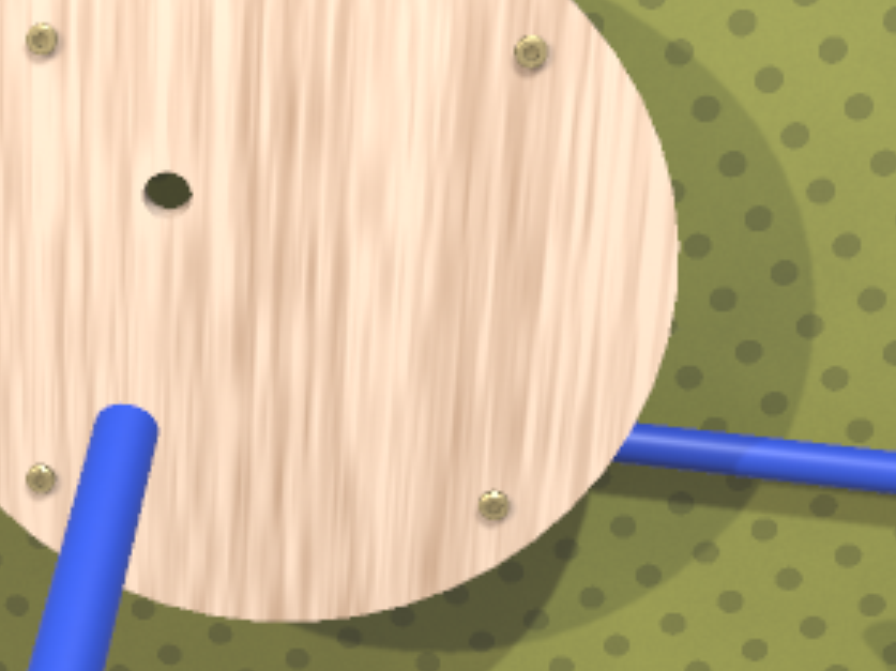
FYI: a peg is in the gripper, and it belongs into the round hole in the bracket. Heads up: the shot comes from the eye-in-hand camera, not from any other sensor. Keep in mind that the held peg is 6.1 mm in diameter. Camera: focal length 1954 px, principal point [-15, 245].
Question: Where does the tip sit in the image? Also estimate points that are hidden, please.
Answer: [126, 427]
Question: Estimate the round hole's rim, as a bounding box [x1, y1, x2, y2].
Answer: [142, 172, 191, 219]
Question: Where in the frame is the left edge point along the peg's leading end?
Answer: [95, 420]
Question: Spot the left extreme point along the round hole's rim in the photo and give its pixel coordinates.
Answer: [143, 190]
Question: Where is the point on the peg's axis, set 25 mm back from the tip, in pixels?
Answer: [76, 629]
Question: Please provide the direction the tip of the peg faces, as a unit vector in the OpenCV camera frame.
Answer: [0.23, -0.61, 0.76]
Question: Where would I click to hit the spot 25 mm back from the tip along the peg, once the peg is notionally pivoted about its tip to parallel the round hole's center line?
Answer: [101, 549]
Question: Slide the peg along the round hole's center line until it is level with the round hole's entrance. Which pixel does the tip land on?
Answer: [177, 182]
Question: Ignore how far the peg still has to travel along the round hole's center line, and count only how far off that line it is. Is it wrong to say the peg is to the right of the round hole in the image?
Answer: No
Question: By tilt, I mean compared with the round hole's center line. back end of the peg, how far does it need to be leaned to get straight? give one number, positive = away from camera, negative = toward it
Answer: -20.5°
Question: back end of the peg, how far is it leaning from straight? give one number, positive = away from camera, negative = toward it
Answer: +20.5°
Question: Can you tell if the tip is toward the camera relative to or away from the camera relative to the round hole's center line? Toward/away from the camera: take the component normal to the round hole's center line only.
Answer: toward
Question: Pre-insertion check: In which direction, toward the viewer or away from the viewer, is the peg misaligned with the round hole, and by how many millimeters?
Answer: Toward the viewer, 2.1 mm
